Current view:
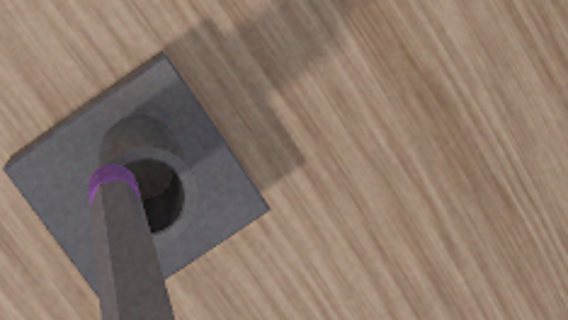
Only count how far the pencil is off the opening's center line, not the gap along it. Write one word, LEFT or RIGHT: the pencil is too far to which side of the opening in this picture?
LEFT
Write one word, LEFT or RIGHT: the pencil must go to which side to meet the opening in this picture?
RIGHT
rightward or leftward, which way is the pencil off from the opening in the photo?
leftward
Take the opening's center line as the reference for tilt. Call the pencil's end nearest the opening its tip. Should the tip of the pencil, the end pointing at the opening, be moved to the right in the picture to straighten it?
Yes
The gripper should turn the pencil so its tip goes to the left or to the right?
So the tip goes to the right.
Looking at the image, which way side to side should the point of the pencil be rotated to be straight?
Right
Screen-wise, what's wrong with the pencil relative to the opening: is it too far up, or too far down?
It's too far up on the screen.
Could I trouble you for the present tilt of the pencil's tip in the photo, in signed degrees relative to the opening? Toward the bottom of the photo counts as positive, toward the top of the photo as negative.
-4.4°
